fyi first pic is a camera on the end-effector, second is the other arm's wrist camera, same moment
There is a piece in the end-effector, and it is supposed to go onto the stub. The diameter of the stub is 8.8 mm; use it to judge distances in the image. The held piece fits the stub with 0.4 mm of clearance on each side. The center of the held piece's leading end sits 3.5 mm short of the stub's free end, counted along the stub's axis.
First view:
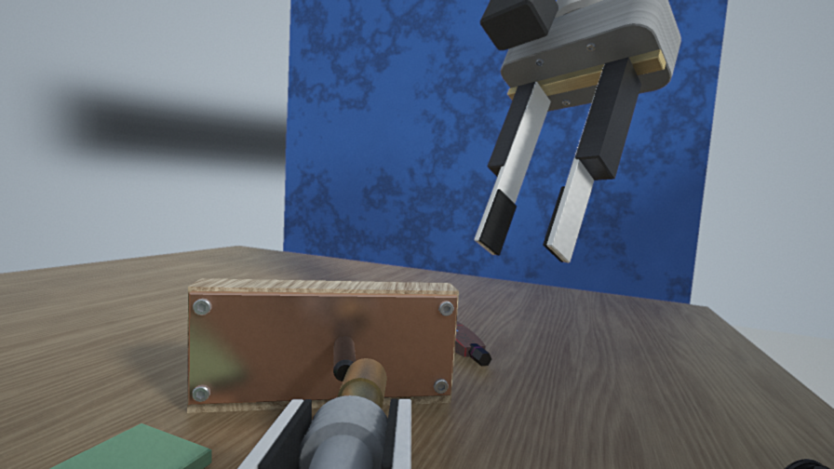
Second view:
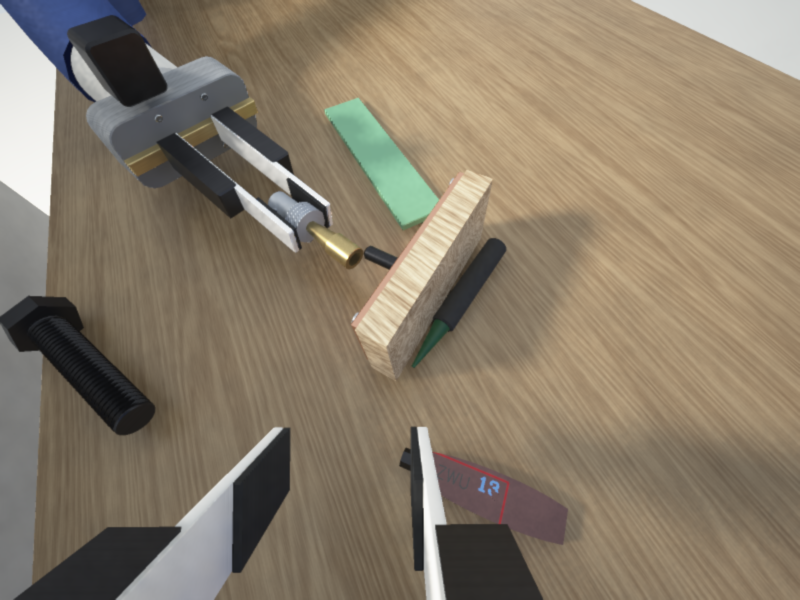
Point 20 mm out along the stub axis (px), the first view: [346, 398]
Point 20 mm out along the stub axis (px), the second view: [339, 239]

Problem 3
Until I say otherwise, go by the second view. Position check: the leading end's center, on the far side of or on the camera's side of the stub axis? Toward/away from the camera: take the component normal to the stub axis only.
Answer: Camera's side

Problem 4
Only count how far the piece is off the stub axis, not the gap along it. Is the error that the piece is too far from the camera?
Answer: No
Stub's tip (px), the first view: [345, 372]

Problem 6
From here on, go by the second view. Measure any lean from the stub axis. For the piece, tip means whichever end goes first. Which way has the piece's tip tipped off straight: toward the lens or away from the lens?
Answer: Toward the lens, by 3°.
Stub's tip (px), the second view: [366, 251]

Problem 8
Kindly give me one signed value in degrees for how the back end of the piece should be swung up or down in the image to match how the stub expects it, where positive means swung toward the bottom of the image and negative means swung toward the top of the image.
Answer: +10°
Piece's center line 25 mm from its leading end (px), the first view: [357, 410]
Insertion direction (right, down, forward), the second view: [0.86, 0.41, -0.30]
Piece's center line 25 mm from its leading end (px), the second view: [326, 238]

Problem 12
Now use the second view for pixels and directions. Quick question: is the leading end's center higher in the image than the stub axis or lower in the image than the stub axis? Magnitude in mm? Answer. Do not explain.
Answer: 7 mm lower

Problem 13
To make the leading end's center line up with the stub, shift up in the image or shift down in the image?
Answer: Up
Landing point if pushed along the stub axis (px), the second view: [359, 261]
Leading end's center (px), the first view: [366, 377]
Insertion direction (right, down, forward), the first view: [-0.19, -0.10, 0.98]
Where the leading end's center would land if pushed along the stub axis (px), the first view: [365, 373]
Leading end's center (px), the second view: [354, 259]

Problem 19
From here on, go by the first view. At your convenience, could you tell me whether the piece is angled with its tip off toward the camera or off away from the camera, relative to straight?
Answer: Away

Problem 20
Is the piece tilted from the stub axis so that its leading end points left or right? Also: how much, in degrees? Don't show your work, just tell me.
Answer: 10 degrees right

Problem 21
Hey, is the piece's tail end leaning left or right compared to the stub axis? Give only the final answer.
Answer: Left

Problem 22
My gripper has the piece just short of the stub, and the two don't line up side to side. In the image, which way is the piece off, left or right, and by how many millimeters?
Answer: Right, 7 mm

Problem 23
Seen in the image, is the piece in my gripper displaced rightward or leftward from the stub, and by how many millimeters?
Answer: Rightward, 7 mm
